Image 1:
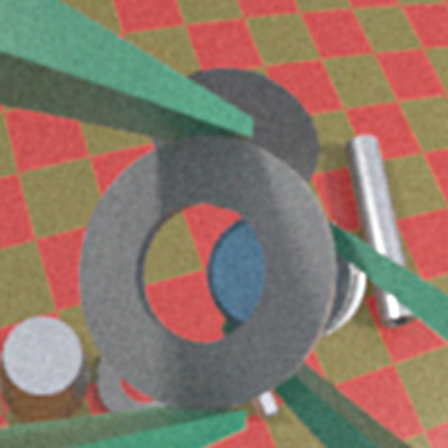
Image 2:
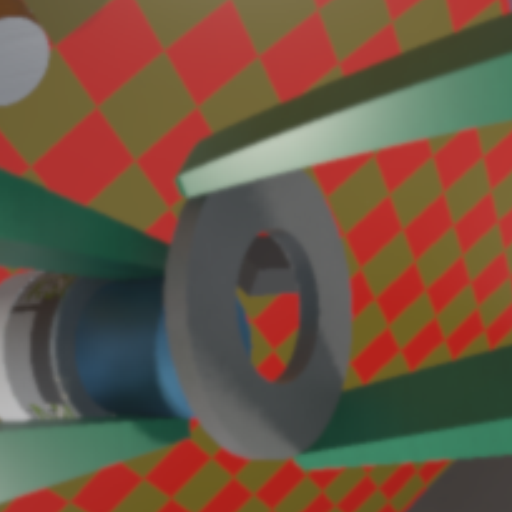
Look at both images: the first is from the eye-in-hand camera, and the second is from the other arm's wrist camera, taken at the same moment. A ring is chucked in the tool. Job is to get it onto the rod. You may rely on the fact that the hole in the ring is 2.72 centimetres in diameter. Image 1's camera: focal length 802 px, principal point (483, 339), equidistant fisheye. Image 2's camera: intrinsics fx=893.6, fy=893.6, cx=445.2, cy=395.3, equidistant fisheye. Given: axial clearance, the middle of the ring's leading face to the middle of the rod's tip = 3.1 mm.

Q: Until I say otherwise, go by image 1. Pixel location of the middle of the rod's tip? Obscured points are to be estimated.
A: (262, 272)

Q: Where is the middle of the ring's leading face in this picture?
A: (205, 273)

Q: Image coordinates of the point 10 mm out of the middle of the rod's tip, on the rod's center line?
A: (250, 271)

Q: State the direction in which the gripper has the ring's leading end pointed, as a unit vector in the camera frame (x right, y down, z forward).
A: [-0.01, -0.04, 1.00]

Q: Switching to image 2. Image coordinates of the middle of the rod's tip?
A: (214, 344)

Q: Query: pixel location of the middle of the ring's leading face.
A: (259, 307)

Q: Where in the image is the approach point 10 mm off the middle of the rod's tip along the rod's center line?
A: (262, 343)

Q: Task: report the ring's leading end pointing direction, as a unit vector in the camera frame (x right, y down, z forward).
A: [-0.93, 0.01, 0.37]

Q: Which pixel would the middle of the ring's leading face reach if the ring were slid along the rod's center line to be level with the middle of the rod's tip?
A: (245, 307)

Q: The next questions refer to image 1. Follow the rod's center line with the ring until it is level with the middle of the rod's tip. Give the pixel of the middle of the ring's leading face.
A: (210, 273)

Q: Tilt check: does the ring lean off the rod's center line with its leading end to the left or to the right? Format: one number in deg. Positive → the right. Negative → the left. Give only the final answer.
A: 3

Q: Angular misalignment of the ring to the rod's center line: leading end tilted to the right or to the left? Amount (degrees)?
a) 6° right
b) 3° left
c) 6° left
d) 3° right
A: d

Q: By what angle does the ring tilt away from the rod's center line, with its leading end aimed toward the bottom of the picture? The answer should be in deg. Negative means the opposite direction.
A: 1

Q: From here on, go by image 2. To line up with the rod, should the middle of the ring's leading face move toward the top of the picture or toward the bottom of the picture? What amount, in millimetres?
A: 6.2 mm down

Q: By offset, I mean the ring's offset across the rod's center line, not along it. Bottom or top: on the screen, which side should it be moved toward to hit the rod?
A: bottom
